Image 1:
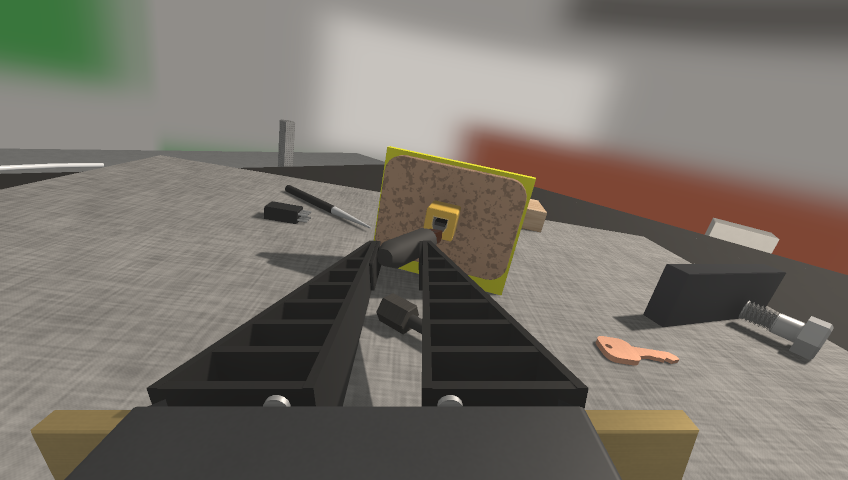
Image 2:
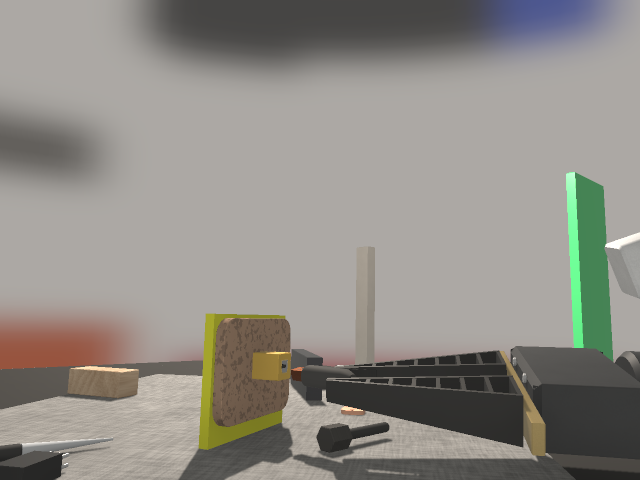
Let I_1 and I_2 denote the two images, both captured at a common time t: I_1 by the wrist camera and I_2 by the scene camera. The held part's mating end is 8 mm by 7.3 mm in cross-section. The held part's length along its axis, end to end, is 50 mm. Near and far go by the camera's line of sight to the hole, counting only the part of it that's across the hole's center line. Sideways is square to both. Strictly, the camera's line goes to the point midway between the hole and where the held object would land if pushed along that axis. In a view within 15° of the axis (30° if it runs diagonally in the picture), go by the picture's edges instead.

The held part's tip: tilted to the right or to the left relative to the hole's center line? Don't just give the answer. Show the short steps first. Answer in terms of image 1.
Tip at (436, 235)
30 mm back along its center line: (407, 247)
If it were straight, that would be at (425, 253)
The difference has a component of 18.2 px to the left
At about 1.99 px/mm, that's 18.2 / 1.99 = 9.1 mm
Its rear end leans asin(9.1 / 30) = 18° that way, so its tip points to the right
So: right
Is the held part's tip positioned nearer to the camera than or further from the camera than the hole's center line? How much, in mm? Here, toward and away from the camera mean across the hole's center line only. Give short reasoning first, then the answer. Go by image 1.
Image 1: tip at (436, 235), hole at (439, 224)
Image 2: tip at (295, 373), hole at (284, 366)
Let g be the gap along the axis, d the offset away from image 1's camera, and s the offset to the right in image 1
s ≈ 1.6 mm
In image 1 it looks 6.4 mm out along the axis: 0.31 g + 0.95 d - 0.01 s = 6.4
In image 2 it looks 7.5 mm out along the axis: 0.89 g - 0.1 d + 0.45 s = 7.5
Solving: g = 8.1 mm, d = 4.1 mm
So: further, 4.1 mm
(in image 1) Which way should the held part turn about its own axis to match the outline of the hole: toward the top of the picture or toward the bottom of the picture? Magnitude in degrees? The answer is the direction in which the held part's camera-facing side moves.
down, 11°
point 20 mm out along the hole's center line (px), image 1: (433, 234)
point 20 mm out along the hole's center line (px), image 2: (311, 368)
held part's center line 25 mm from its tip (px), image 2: (322, 377)
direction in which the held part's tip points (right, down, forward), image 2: [-0.73, 0.08, 0.68]
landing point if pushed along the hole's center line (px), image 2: (284, 373)
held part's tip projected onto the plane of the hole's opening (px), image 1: (438, 231)
